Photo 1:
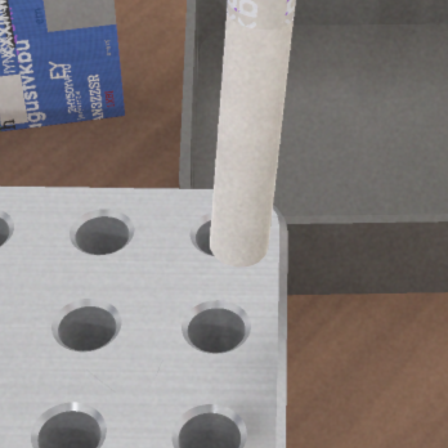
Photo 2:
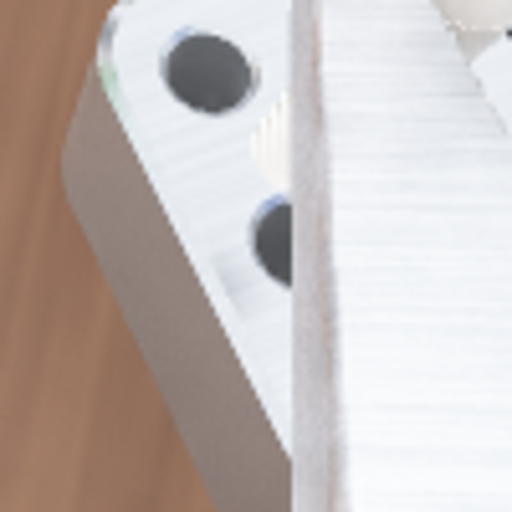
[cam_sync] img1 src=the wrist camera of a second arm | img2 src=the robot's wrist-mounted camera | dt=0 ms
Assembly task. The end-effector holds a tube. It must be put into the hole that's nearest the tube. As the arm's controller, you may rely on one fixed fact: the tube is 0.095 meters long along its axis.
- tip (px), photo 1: [238, 249]

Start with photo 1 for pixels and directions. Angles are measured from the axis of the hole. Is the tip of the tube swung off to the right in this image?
No.

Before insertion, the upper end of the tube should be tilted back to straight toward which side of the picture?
Left
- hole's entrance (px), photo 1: [216, 326]
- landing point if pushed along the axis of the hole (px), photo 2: [252, 224]
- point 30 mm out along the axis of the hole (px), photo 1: [212, 215]
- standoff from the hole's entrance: 26 mm
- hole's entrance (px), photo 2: [302, 241]
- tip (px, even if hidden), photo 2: [296, 151]
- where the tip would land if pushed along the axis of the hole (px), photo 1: [240, 343]

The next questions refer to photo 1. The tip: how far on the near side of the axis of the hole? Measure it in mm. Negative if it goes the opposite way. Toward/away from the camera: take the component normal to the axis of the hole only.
4

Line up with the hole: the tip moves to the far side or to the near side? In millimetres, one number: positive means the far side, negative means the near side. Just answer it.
4
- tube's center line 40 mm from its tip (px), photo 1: [256, 52]

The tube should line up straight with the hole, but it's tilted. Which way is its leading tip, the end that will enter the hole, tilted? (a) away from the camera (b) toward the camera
b
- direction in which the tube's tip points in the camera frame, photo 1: [-0.09, 0.82, 0.56]
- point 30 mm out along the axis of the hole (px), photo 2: [361, 156]
